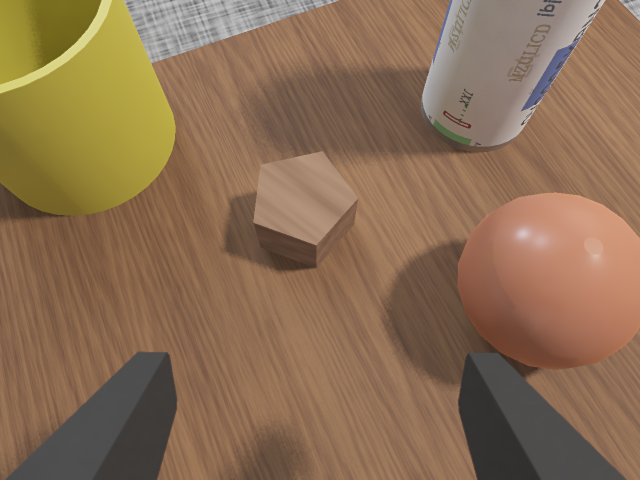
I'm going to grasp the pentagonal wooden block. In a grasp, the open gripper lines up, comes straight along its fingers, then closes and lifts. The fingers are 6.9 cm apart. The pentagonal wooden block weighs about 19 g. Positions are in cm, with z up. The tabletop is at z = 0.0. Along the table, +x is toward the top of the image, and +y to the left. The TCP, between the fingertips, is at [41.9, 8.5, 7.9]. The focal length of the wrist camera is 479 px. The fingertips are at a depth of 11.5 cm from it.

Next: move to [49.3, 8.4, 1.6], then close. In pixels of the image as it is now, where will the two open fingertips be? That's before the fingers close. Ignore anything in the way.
[239, 215] and [402, 216]

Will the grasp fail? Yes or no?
No
